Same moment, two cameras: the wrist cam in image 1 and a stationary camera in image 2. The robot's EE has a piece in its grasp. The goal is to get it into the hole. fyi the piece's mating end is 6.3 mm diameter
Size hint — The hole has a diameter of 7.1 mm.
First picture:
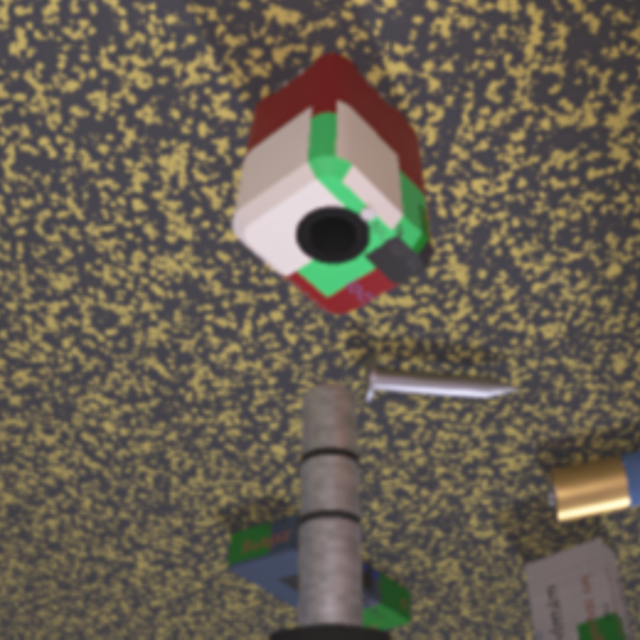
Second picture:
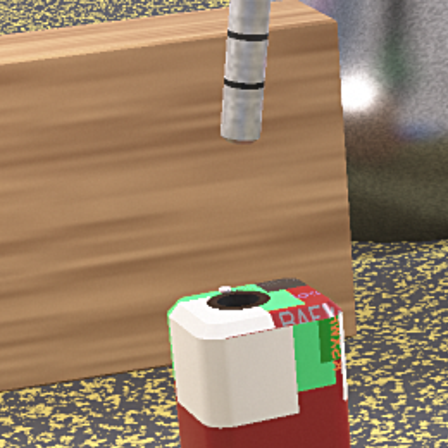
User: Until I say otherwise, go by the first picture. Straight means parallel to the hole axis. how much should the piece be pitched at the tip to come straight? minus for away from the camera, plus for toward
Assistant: -9°

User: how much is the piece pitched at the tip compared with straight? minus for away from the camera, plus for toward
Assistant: +9°

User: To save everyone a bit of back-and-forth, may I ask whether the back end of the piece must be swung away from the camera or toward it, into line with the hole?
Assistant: Toward

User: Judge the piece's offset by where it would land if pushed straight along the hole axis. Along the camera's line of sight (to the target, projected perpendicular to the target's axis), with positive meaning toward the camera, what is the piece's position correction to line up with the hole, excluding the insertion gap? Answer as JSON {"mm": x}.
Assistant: {"mm": 2.5}

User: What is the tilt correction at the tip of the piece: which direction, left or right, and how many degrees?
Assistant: Right, 2°

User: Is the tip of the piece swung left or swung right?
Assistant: It's swung left.

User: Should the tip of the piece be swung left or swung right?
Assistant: It should be swung right.
